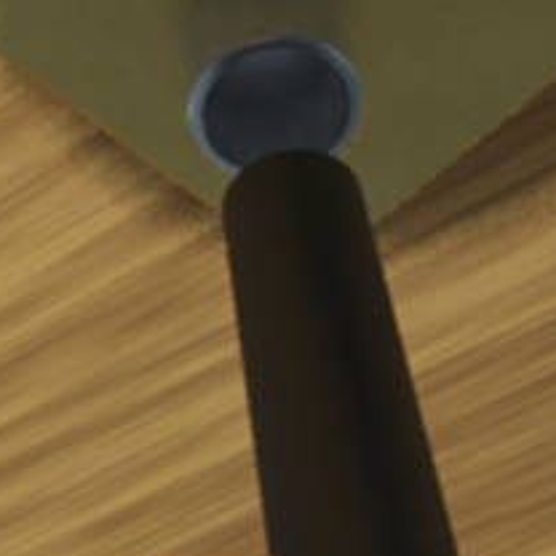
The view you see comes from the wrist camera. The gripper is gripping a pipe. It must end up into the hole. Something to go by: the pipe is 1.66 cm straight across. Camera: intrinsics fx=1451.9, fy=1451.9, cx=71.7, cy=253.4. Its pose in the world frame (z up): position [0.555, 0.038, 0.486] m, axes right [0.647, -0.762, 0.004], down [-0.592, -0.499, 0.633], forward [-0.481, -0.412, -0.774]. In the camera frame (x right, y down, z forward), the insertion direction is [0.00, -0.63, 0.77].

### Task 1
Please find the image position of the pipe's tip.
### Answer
(292, 206)
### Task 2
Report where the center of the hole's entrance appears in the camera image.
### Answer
(276, 113)
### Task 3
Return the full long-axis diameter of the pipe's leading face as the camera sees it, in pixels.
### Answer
143 px
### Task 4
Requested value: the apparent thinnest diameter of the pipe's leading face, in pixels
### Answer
110 px
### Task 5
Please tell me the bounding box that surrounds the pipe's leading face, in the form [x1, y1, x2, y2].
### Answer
[221, 148, 363, 261]
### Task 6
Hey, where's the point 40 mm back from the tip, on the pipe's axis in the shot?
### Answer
(342, 460)
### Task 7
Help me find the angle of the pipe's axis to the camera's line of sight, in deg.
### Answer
38 degrees
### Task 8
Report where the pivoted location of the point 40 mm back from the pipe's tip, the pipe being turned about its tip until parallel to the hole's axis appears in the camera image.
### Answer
(342, 460)
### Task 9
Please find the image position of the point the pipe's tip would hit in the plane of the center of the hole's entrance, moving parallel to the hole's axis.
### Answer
(275, 121)
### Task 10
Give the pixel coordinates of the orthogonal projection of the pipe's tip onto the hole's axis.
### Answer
(293, 198)
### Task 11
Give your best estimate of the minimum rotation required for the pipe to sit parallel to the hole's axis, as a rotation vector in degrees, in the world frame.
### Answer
[0, 0, 0]
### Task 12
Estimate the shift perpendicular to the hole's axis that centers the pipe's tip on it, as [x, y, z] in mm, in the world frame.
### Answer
[0.9, 0.7, 0.0]
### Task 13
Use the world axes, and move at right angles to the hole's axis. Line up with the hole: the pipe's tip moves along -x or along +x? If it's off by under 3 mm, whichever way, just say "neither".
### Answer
neither
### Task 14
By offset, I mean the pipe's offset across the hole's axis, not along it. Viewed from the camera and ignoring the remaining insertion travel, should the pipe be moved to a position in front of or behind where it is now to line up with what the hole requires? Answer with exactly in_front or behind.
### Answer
in_front
